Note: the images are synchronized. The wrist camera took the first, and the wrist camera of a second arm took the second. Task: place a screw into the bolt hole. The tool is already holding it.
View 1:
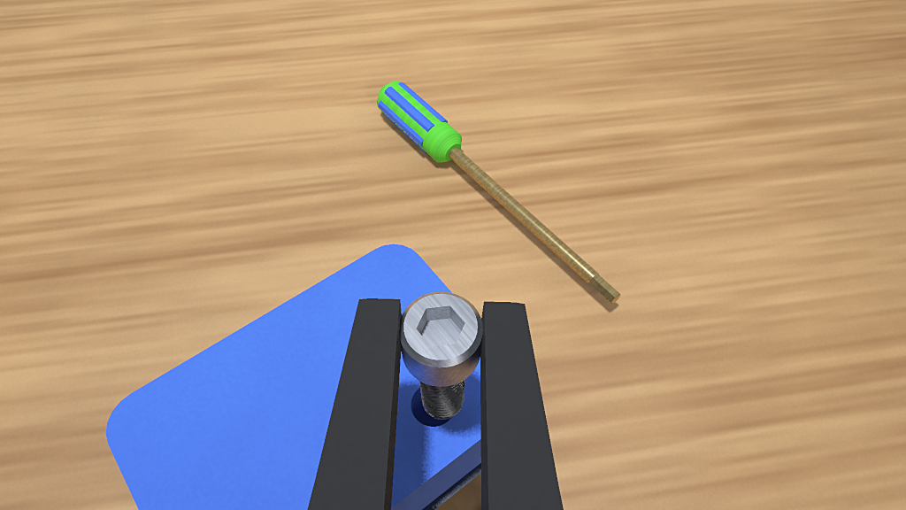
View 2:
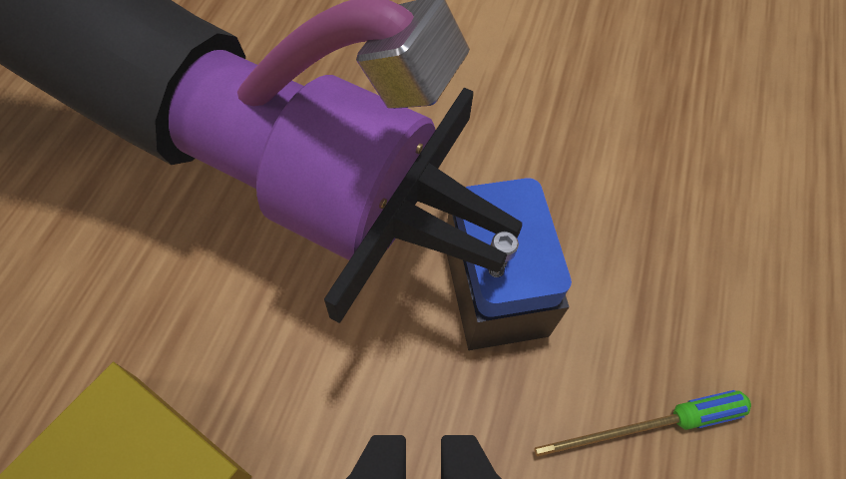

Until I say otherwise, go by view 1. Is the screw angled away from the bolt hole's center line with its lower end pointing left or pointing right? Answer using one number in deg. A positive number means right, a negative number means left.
1
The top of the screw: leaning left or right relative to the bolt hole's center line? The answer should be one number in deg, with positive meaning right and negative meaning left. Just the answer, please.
-1
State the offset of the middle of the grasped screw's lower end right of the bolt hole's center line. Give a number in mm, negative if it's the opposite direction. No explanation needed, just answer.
1.8
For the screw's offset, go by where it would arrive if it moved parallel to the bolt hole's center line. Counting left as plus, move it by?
1.8 mm
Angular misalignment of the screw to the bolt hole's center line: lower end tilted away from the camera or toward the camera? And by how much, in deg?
0 deg
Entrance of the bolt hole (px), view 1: (433, 404)
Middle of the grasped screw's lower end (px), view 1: (442, 399)
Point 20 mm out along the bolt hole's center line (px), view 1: (433, 360)
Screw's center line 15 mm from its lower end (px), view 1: (441, 367)
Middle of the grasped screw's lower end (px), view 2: (495, 270)
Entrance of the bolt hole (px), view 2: (496, 269)
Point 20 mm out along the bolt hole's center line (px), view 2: (502, 252)
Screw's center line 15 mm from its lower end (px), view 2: (500, 256)
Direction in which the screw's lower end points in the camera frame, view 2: [-0.04, 0.49, 0.87]
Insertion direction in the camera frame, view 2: [-0.03, 0.47, 0.88]
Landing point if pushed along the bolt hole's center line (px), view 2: (495, 272)
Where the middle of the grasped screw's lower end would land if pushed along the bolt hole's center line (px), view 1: (442, 404)
